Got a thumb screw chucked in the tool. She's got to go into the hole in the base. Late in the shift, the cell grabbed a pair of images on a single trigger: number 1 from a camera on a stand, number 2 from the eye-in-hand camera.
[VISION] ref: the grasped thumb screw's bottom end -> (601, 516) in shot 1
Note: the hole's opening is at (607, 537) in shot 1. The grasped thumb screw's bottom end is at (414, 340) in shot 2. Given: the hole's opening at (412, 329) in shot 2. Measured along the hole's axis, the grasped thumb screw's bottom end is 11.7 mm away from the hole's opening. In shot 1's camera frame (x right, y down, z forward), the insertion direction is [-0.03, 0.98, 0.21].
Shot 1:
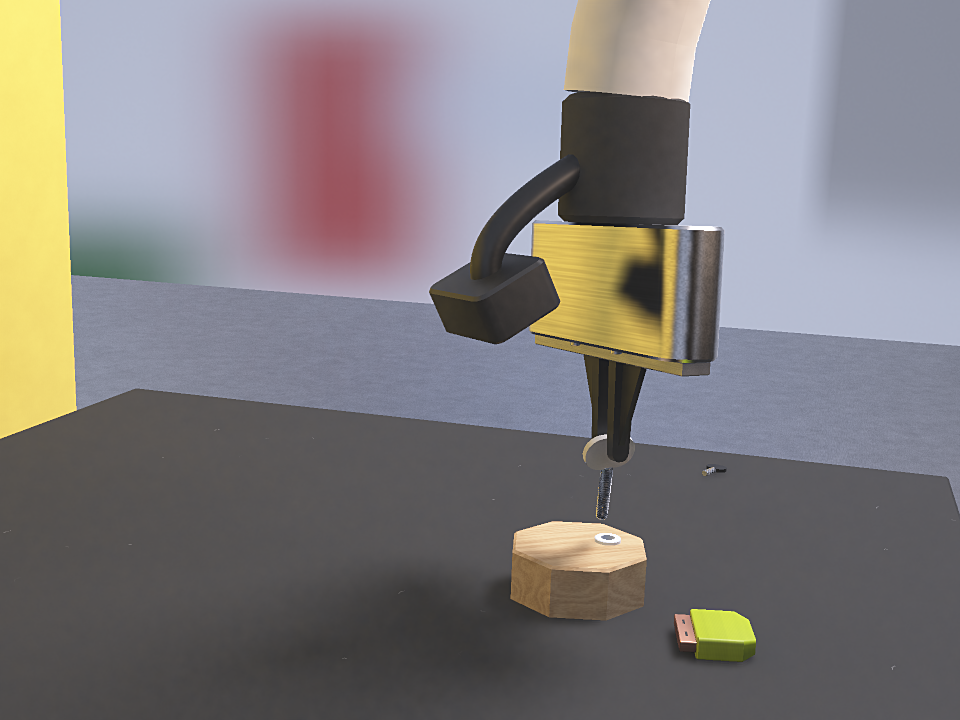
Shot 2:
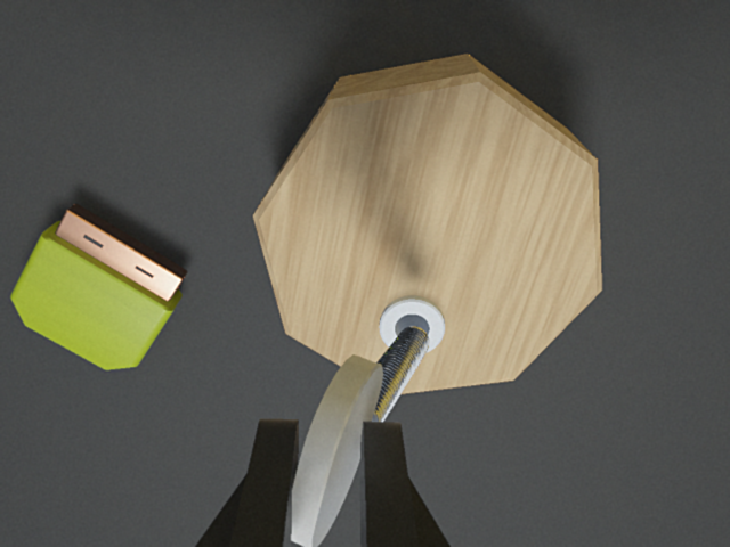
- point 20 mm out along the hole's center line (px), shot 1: (610, 498)
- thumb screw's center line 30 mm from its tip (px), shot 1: (607, 466)
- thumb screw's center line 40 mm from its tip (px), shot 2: (332, 457)
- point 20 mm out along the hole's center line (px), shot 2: (413, 388)
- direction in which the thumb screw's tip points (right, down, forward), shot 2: [0.32, -0.27, 0.91]
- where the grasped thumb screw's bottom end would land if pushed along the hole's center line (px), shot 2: (413, 309)
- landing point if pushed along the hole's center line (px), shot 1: (600, 538)
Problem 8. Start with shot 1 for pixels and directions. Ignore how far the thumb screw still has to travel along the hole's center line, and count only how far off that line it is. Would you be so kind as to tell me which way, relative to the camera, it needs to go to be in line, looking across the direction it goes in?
Away from the camera
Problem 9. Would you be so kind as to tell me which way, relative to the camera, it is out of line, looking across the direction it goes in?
Toward the camera
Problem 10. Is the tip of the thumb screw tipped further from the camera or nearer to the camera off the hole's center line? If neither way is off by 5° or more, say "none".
further
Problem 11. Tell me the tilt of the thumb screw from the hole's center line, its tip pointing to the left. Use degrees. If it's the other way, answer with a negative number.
3
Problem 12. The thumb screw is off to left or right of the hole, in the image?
Left
